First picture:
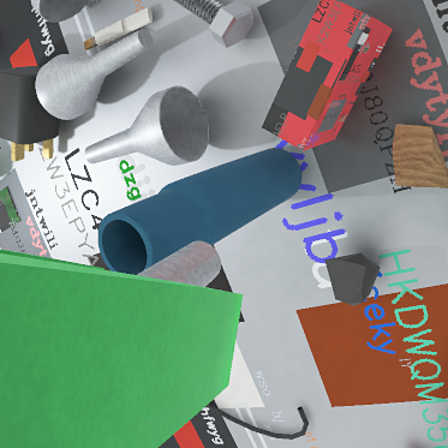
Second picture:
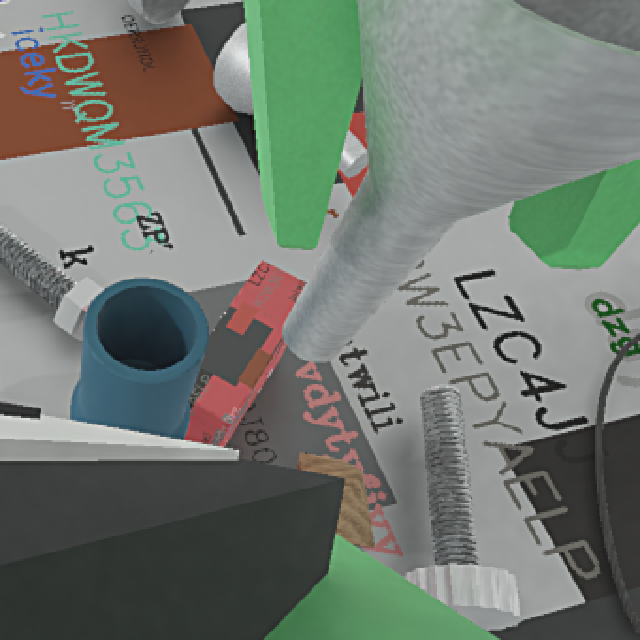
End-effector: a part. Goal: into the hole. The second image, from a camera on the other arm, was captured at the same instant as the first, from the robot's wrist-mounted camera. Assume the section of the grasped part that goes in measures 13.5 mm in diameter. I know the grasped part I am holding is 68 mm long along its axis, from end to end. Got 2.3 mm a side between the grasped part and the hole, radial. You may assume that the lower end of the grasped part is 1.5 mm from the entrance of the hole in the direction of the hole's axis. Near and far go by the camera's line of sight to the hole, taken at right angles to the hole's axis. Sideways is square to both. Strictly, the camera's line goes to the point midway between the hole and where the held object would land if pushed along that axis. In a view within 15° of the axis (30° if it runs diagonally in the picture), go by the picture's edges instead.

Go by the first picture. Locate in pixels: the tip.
(202, 260)
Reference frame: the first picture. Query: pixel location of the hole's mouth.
(123, 248)
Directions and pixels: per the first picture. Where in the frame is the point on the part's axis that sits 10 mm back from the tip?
(182, 275)
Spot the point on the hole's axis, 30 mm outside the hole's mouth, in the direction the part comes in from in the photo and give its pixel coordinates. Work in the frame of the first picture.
(46, 290)
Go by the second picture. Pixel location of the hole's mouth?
(146, 327)
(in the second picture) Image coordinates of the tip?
(312, 336)
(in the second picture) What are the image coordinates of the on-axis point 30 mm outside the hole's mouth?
(170, 205)
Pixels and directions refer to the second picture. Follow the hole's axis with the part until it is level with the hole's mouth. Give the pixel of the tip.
(309, 341)
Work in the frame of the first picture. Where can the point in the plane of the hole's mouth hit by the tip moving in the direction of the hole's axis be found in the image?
(205, 258)
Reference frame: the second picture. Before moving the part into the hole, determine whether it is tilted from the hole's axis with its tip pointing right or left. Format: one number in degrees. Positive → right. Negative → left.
-4
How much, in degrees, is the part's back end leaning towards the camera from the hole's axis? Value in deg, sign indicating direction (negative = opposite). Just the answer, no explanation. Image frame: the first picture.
4
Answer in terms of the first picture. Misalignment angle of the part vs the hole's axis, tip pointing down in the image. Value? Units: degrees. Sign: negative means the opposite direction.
-2
